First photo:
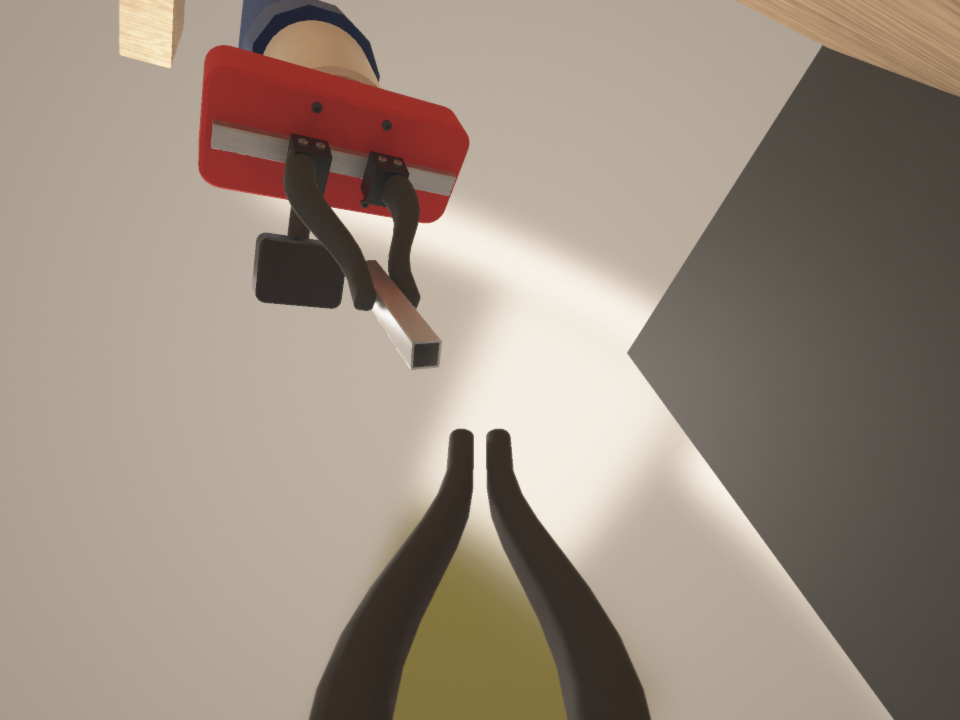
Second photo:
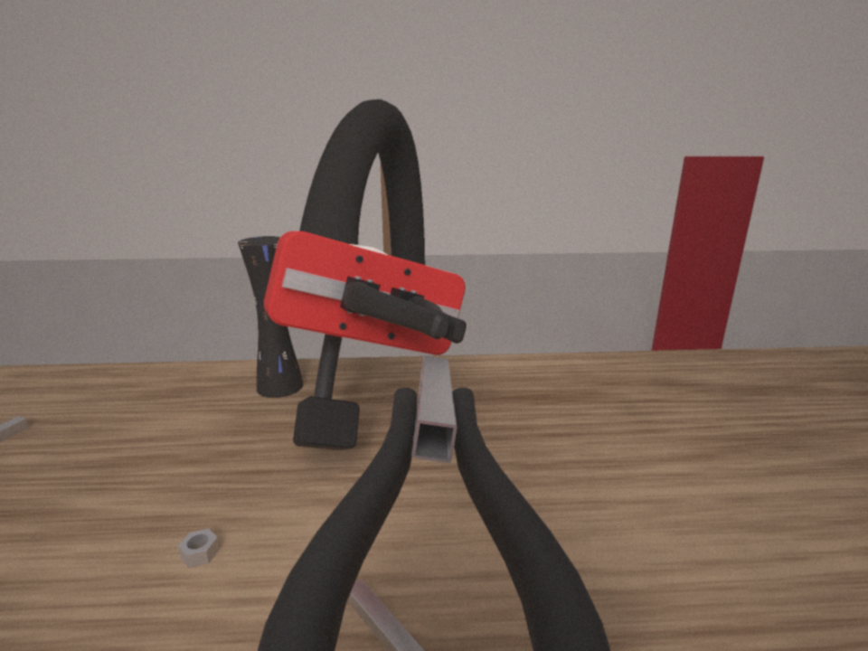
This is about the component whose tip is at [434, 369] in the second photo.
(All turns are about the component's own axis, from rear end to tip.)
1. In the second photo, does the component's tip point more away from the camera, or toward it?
Away
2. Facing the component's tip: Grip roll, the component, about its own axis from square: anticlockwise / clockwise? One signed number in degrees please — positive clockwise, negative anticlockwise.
-8.7
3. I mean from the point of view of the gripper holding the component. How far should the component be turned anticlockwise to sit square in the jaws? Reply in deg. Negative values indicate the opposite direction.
8.7
